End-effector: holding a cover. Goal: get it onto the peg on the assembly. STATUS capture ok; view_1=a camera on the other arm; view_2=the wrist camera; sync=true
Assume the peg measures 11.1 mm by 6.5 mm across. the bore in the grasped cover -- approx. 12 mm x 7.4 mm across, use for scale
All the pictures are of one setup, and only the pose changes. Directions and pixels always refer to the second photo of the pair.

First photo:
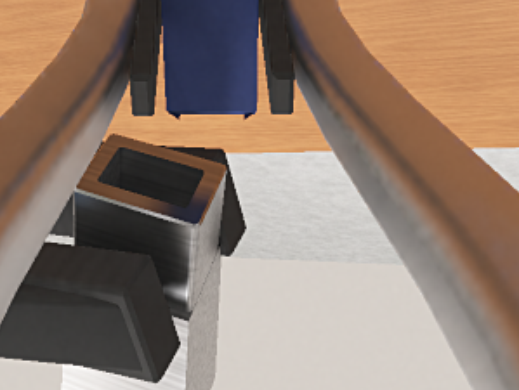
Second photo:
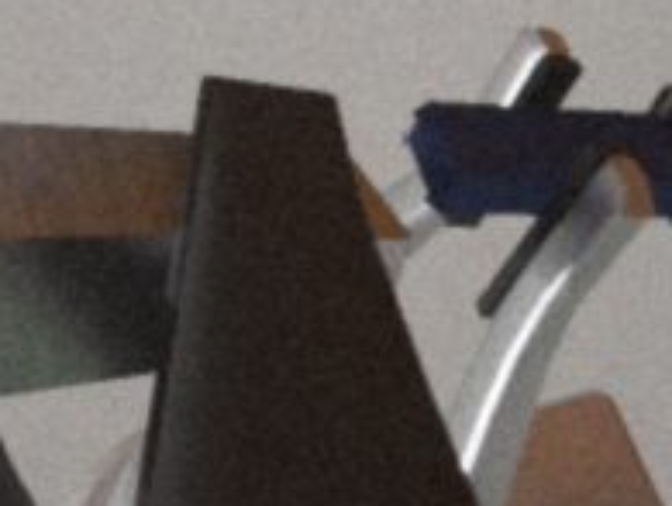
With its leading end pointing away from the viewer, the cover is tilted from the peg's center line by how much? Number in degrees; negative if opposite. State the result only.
5
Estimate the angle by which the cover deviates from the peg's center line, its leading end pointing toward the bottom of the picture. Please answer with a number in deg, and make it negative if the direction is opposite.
-2
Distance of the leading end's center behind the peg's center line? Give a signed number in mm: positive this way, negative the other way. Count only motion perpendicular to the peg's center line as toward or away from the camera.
-2
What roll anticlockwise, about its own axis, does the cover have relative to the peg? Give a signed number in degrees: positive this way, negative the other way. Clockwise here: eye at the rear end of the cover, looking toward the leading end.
17
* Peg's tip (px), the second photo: [421, 155]
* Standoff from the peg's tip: 8 mm

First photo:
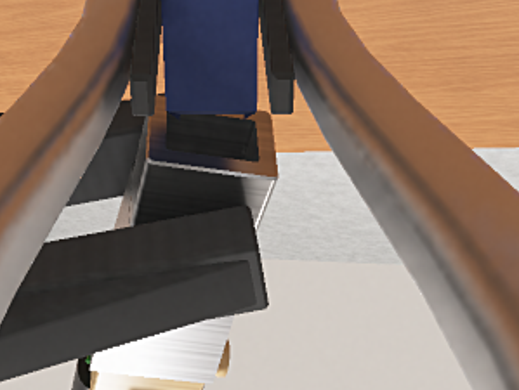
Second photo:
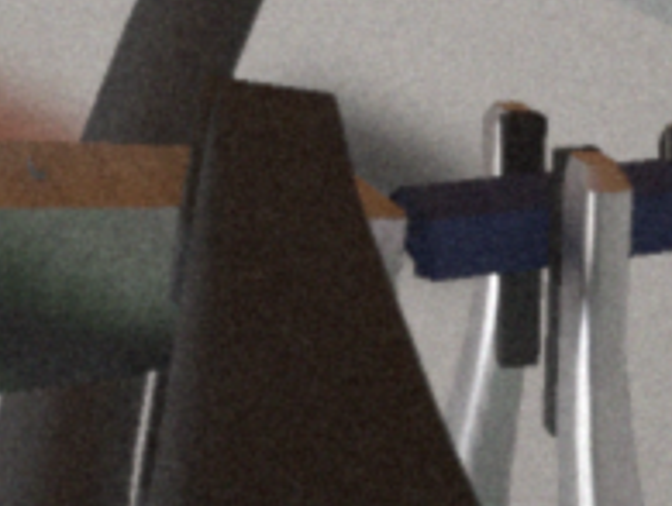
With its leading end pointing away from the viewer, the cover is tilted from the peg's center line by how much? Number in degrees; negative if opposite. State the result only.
16
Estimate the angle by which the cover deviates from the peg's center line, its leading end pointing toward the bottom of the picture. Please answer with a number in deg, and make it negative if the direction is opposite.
4
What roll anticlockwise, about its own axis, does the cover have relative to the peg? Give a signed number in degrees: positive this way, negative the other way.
-3
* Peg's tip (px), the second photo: [401, 234]
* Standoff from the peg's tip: 4 mm

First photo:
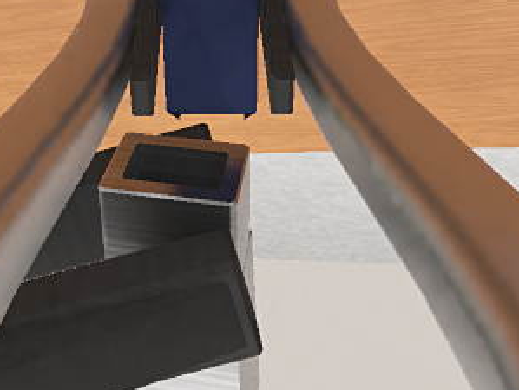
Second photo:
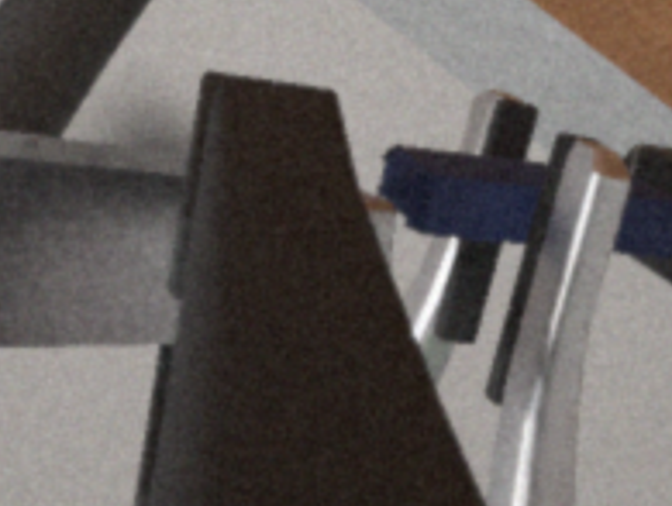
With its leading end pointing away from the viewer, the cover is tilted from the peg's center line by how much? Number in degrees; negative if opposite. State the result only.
-1
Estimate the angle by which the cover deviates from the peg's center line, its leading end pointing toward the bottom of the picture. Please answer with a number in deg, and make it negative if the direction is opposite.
-2
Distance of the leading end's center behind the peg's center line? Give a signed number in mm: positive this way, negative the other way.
-2
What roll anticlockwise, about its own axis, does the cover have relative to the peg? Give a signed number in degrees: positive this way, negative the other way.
10
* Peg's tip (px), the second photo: [395, 186]
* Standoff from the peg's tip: 5 mm

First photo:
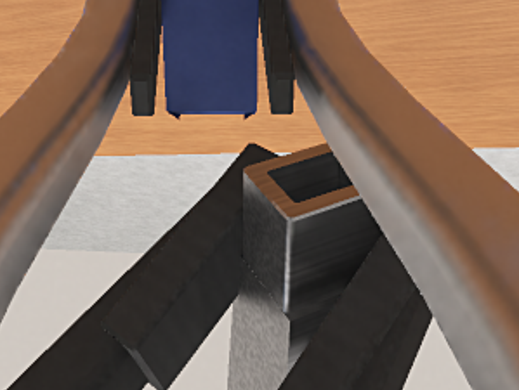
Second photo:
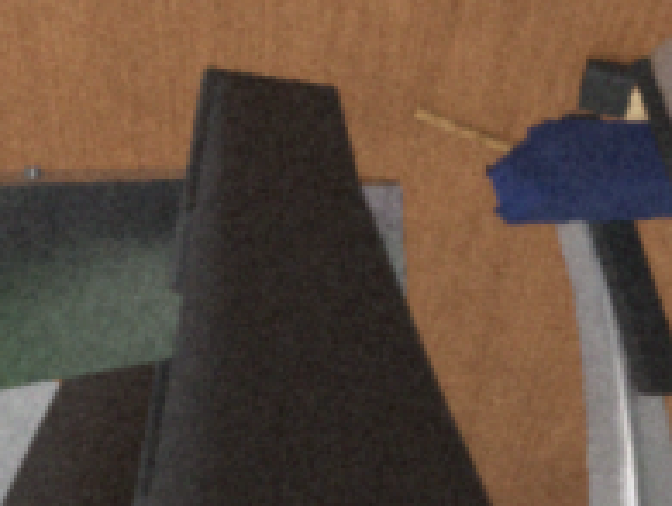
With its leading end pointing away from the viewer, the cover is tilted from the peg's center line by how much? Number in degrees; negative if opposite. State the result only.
1
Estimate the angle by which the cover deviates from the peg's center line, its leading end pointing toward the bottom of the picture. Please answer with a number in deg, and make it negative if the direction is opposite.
-3
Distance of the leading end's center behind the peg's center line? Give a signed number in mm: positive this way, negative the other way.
13
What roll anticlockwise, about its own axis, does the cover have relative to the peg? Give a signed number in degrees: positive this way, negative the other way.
-27
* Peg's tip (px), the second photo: [514, 173]
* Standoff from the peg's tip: 10 mm
